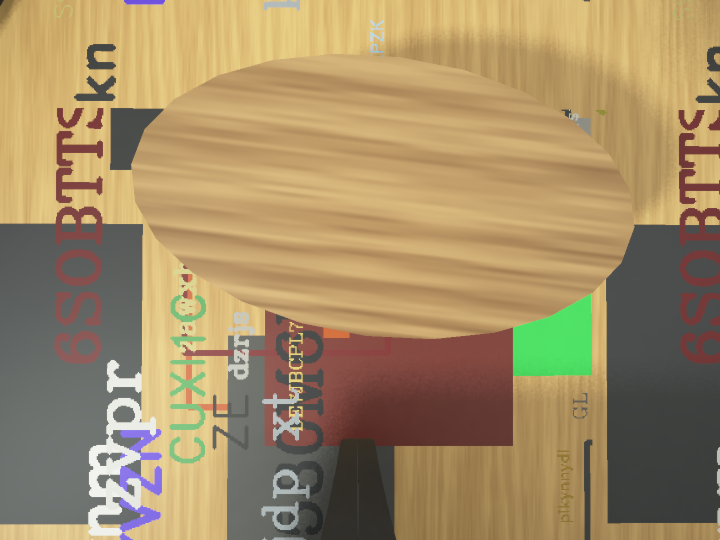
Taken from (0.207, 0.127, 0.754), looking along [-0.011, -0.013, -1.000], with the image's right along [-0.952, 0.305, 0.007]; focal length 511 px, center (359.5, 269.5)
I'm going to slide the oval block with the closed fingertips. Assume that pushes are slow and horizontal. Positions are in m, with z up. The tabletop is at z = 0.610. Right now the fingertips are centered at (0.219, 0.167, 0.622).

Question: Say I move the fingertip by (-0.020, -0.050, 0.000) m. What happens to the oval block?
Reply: It slides along with almost no turn.

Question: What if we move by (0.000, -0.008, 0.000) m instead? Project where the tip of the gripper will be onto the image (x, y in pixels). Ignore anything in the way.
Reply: (348, 414)

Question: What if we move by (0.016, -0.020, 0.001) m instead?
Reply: (274, 390)
